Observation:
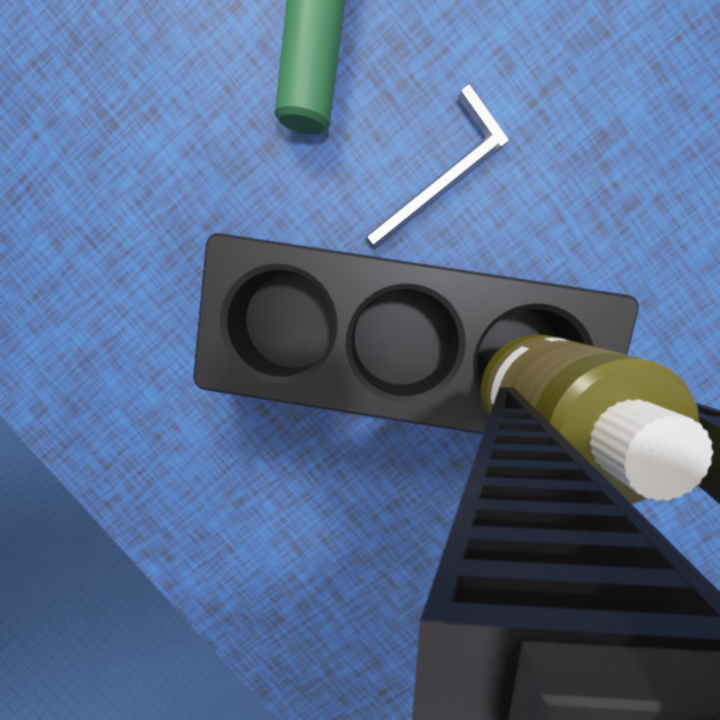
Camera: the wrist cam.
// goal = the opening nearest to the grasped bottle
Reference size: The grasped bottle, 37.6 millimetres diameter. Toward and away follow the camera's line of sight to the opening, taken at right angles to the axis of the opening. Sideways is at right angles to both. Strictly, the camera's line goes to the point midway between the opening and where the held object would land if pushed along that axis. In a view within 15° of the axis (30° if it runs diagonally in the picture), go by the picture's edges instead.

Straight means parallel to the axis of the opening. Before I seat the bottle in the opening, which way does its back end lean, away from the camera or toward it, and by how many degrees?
Away from the camera, by 5 degrees.

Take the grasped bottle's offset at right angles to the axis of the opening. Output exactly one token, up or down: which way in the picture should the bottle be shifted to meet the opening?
up

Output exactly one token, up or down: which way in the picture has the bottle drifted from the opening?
down

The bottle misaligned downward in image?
Yes
